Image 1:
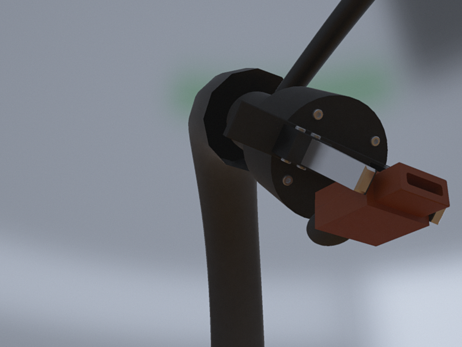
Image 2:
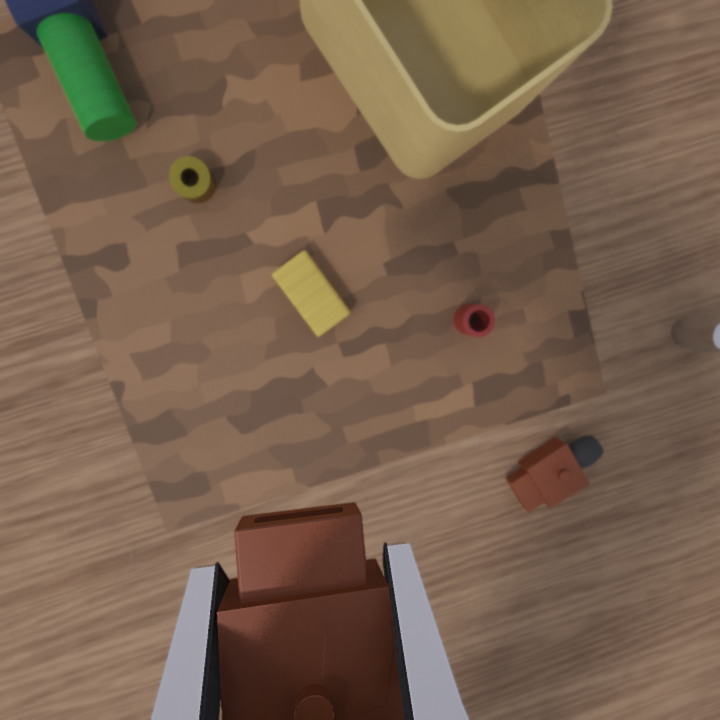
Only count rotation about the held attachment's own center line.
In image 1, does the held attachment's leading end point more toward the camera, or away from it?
toward
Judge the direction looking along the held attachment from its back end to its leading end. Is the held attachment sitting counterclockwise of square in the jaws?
no
